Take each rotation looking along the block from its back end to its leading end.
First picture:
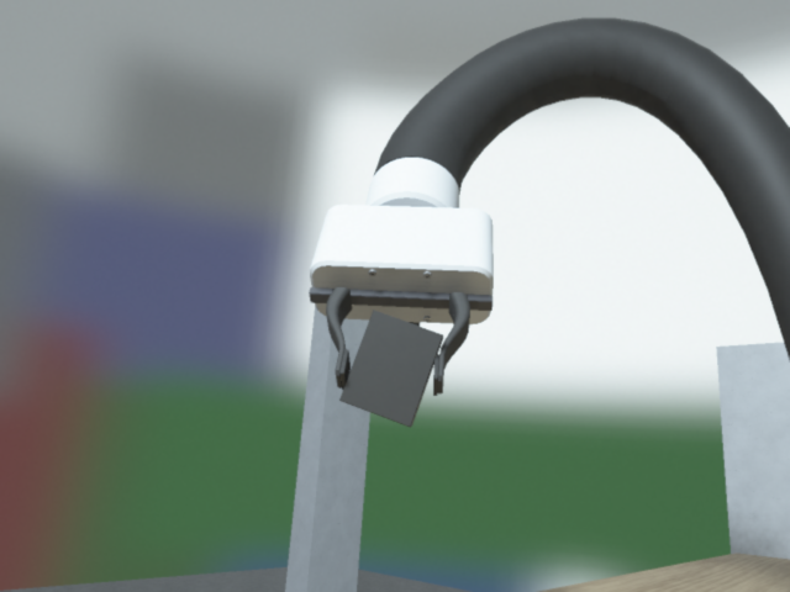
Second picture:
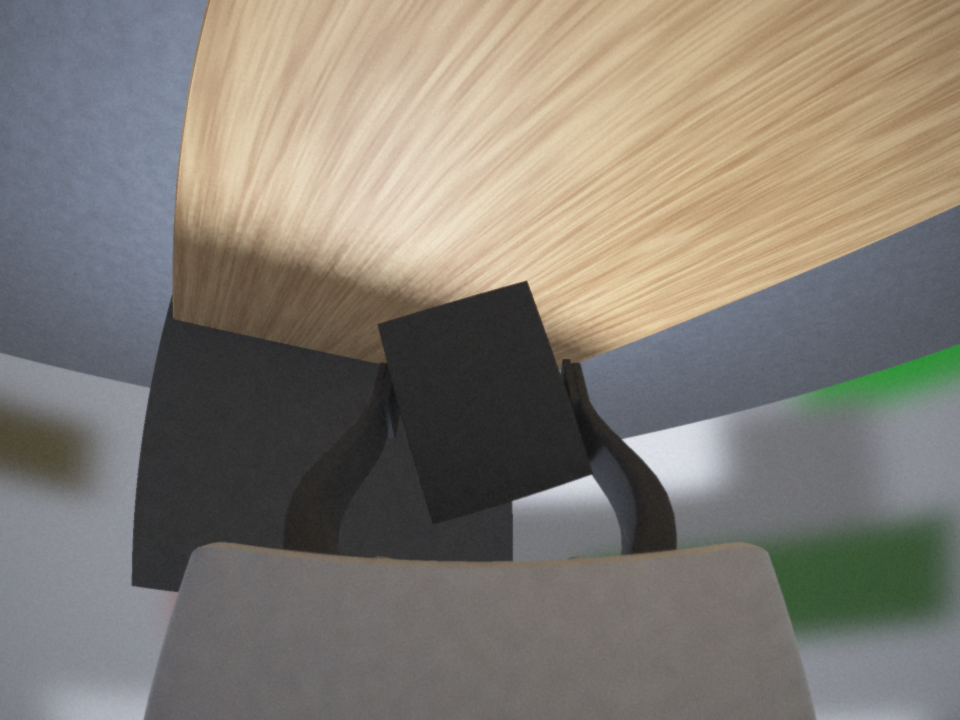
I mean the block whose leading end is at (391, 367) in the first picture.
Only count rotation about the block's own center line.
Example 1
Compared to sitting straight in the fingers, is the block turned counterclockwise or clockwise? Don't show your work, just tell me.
Counterclockwise
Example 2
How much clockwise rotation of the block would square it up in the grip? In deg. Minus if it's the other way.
17
